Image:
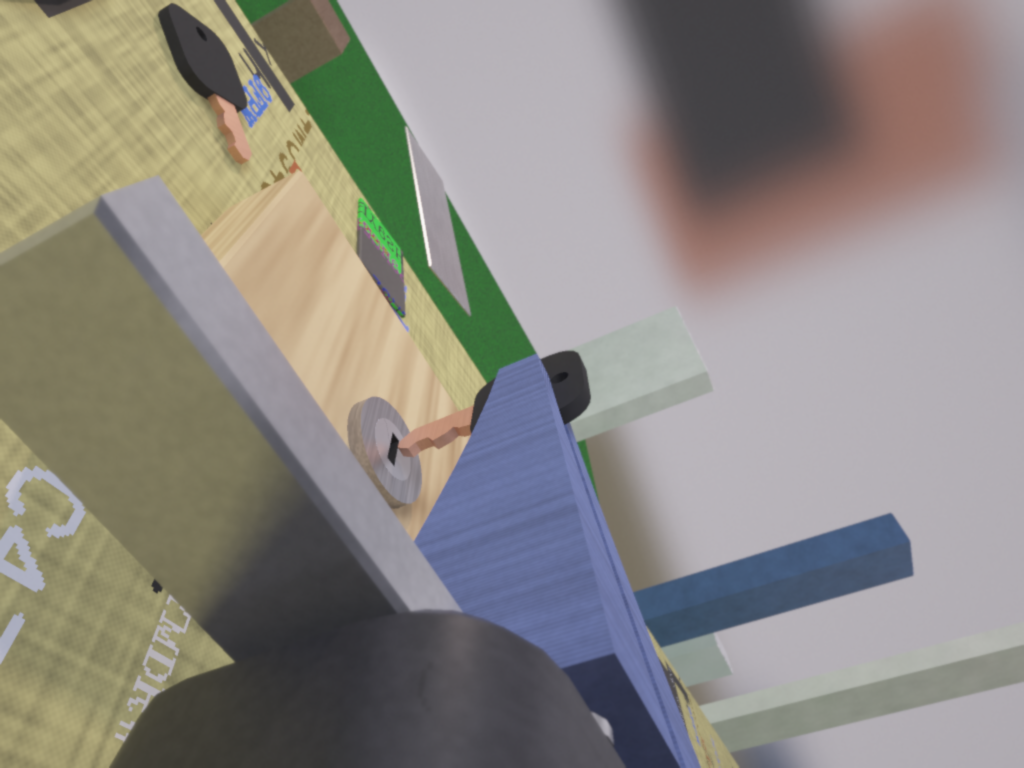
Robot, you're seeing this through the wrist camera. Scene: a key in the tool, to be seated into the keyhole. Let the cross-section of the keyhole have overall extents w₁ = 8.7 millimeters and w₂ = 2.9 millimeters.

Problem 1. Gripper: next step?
Turn the key 7° counterclockwise, as seen from its back end. Shift the key 0.6 mm up in the image. Then push it straight in.
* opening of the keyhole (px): (393, 449)
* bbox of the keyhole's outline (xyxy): [386, 431, 399, 467]
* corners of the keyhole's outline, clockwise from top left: (392, 431), (399, 440), (394, 467), (386, 457)
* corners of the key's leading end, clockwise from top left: (399, 441), (405, 450), (403, 456), (397, 447)
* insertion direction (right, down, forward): [-0.90, 0.37, 0.23]
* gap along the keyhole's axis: 1.7 mm
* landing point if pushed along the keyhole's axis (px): (394, 451)
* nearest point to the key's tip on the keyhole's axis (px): (399, 446)
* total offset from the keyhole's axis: 0.7 mm
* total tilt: 0°
